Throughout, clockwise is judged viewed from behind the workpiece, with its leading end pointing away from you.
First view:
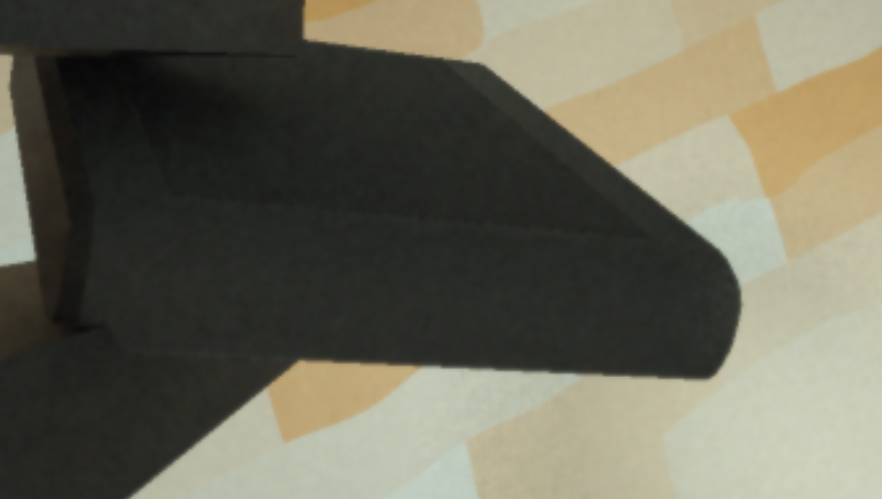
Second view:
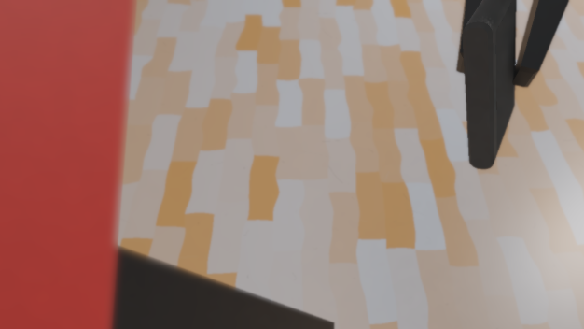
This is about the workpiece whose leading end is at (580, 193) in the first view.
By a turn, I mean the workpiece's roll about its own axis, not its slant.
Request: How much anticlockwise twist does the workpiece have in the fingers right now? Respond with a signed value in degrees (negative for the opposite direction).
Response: -17

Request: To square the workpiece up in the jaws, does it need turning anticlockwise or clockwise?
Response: Anticlockwise
